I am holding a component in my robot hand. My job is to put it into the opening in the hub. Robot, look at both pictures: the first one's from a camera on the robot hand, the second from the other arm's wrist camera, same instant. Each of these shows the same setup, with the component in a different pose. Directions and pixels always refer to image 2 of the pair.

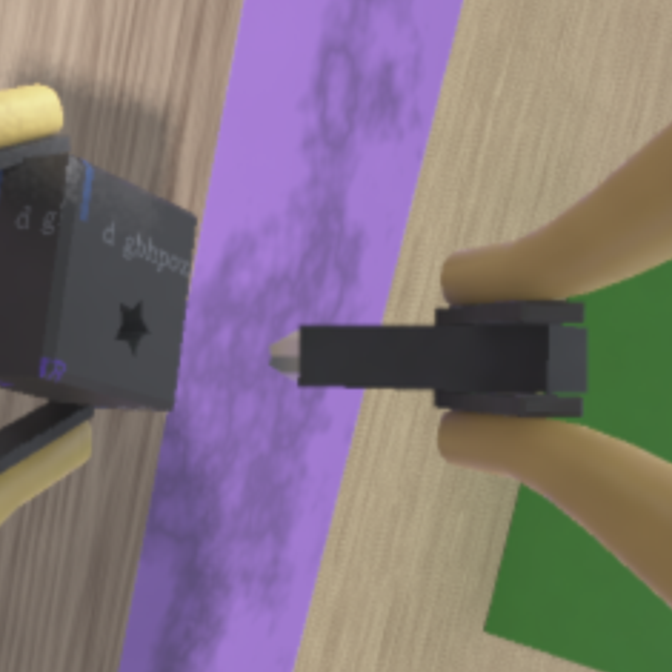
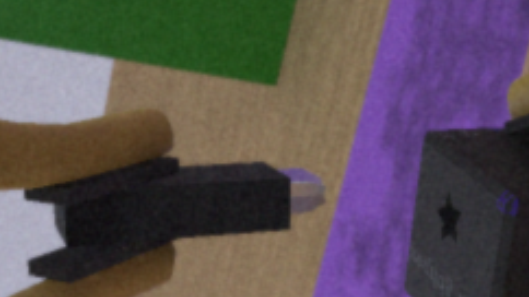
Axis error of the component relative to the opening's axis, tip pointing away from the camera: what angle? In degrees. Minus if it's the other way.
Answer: 0
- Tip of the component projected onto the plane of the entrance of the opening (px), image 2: [427, 185]

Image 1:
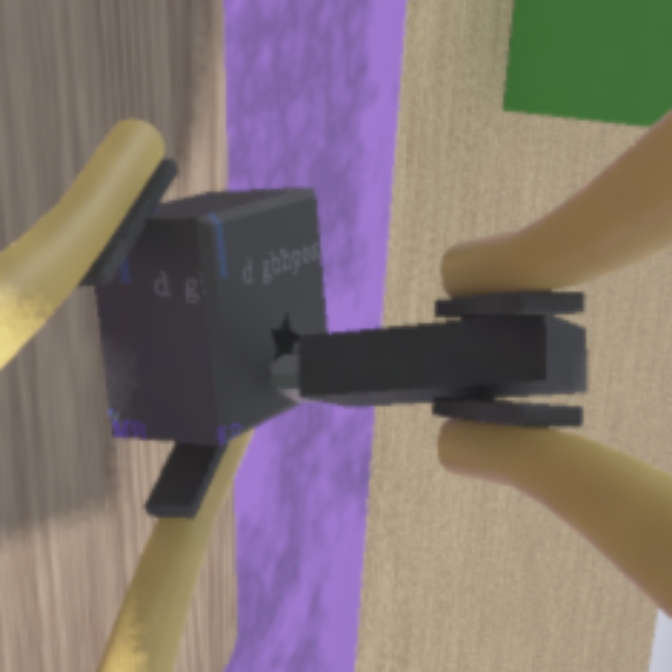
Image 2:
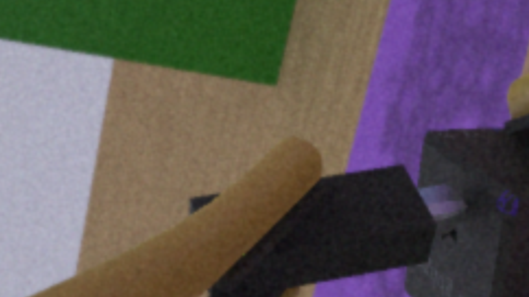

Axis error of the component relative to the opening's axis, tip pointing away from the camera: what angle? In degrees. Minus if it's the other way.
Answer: -3
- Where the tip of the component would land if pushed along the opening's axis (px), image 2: [462, 204]

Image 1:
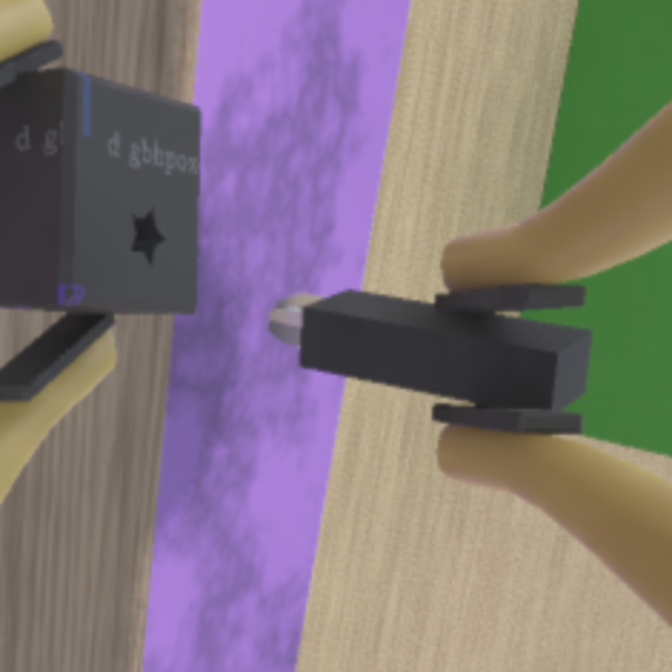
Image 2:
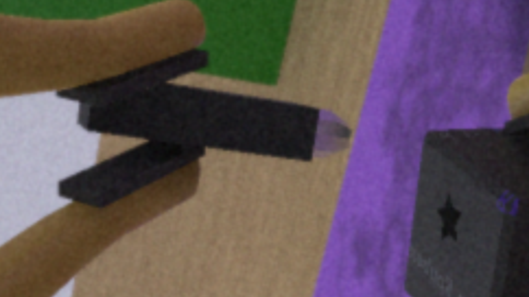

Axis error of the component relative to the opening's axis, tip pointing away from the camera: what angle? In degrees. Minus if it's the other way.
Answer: 0
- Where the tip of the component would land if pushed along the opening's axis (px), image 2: [430, 134]
